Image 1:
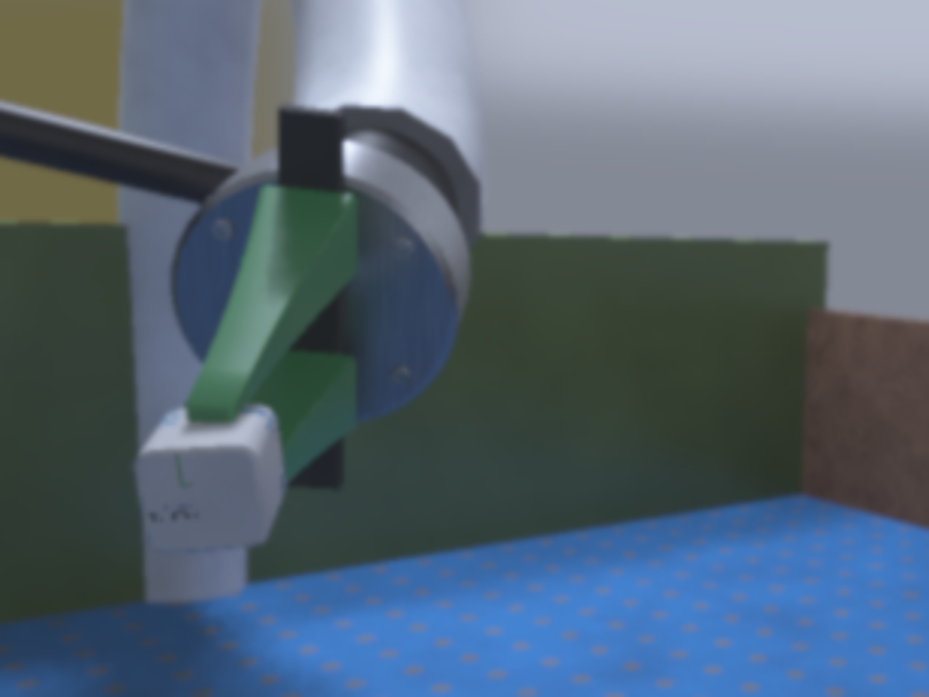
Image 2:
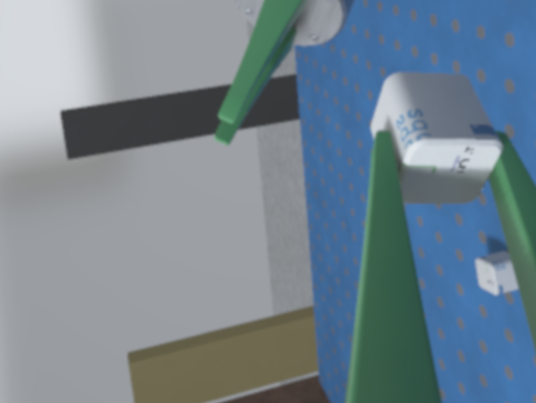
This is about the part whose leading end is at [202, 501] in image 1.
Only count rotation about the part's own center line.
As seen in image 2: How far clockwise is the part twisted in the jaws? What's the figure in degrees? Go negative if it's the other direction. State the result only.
6
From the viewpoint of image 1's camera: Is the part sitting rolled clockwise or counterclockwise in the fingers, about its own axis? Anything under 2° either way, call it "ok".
counterclockwise
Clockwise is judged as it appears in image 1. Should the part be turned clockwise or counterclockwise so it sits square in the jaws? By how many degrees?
6° clockwise
